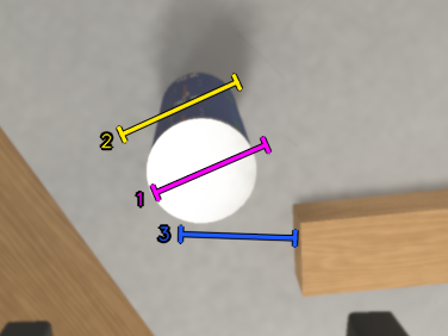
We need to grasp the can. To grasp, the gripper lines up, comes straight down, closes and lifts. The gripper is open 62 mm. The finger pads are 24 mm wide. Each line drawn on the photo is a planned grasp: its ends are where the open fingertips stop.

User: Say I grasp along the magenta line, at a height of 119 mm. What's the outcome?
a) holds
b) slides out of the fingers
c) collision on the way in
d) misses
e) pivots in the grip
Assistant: a
